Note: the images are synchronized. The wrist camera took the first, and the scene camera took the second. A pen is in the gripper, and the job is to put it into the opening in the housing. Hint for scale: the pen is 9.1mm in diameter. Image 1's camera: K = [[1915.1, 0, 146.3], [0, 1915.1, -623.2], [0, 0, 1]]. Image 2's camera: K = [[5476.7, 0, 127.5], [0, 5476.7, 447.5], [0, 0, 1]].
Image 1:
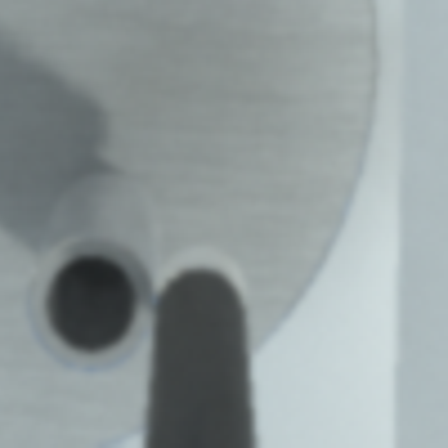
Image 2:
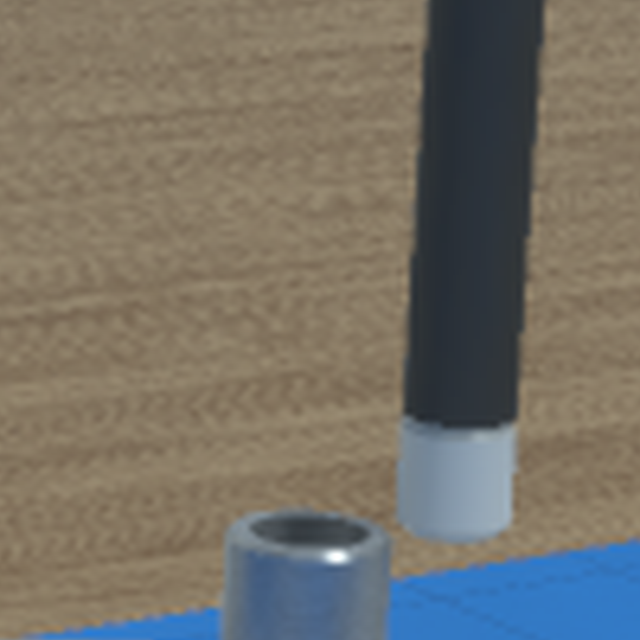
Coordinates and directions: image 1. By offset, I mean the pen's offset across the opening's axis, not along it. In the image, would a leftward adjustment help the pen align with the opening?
Yes
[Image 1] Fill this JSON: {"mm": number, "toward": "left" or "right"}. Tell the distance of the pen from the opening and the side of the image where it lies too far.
{"mm": 11.3, "toward": "right"}
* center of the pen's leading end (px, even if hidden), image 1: [200, 290]
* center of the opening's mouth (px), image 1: [91, 303]
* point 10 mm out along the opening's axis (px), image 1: [85, 332]
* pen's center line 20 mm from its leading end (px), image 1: [200, 349]
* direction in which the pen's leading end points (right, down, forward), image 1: [0.03, 0.19, 0.98]
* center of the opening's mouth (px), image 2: [309, 531]
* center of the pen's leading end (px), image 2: [451, 530]
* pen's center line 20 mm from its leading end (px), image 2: [467, 285]
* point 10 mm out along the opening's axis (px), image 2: [316, 409]
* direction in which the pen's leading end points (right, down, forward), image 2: [-0.05, 0.96, 0.26]
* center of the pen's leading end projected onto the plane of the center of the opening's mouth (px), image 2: [451, 532]
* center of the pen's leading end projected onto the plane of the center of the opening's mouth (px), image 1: [200, 289]
